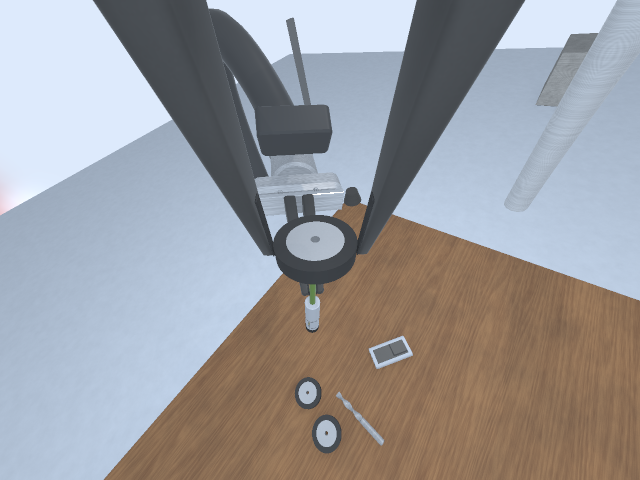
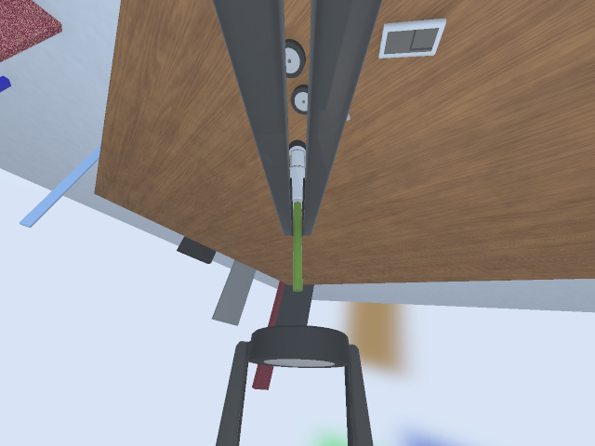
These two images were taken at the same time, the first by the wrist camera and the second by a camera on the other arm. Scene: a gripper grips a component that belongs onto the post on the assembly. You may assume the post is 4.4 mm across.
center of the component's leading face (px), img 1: (315, 253)
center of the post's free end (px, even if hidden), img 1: (312, 265)
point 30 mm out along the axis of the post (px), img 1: (313, 229)
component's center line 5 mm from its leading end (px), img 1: (315, 246)
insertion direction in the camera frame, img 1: [-0.03, 0.66, 0.75]
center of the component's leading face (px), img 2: (299, 336)
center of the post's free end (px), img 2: (297, 290)
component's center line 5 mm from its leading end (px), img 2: (299, 349)
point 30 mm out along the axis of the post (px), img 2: (297, 372)
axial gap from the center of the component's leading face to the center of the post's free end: 17.7 mm
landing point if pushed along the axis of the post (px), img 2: (299, 293)
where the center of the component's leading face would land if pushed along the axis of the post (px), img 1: (315, 272)
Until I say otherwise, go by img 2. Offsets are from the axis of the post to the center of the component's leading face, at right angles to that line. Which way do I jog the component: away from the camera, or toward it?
toward
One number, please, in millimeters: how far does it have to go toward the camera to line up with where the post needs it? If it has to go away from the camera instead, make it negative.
+5.2 mm
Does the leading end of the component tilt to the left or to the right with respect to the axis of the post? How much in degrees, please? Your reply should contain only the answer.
2° right
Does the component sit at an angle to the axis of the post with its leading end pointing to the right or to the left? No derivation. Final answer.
right
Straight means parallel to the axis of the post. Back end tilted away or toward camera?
toward
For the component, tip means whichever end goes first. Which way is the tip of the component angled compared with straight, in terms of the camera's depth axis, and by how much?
Away from the camera, 7°
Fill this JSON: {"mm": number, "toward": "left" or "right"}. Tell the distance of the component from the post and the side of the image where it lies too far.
{"mm": 0.8, "toward": "right"}
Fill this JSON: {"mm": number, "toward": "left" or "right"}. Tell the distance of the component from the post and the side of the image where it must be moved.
{"mm": 0.8, "toward": "left"}
